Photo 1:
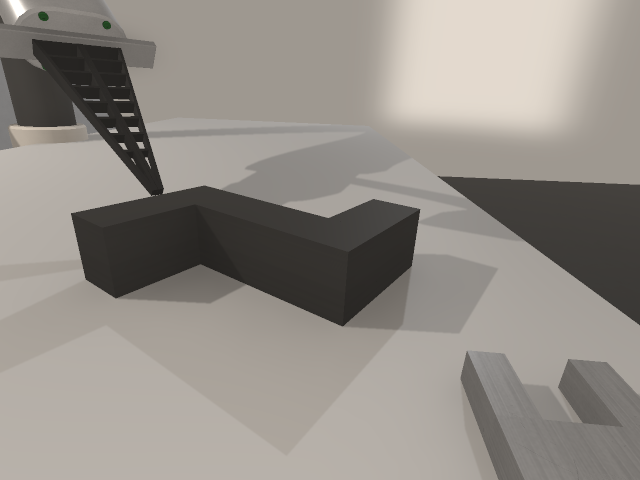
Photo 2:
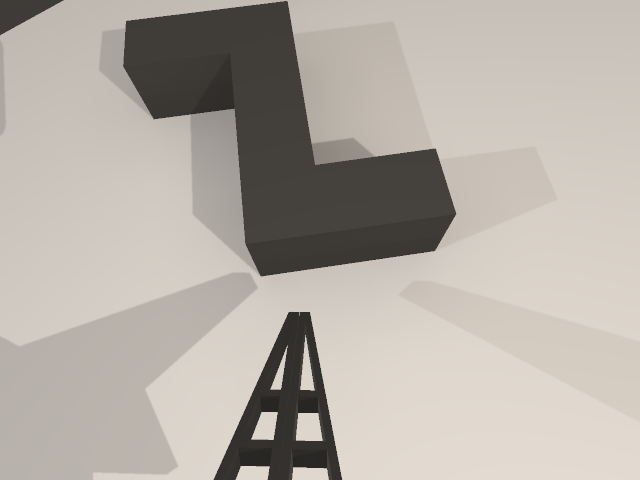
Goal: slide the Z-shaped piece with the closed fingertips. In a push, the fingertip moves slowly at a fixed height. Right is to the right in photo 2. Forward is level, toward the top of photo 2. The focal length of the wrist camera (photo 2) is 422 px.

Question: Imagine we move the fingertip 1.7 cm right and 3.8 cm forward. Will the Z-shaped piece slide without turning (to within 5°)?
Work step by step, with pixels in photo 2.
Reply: The push goes from [299, 318] to [352, 204].
In photo 2, it goes mostly up.
The center of mass is at [274, 131]. Projected to the push's height, it's at [271, 115].
The push's line passes right of the center of mass.
Pushing up, right of the center of mass, turns it counterclockwise.
Answer: No.

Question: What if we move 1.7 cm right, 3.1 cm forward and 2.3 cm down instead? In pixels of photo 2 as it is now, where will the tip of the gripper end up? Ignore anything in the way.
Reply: [350, 250]

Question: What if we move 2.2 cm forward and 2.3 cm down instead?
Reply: [305, 272]

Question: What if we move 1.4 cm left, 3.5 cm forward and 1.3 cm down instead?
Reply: [265, 228]
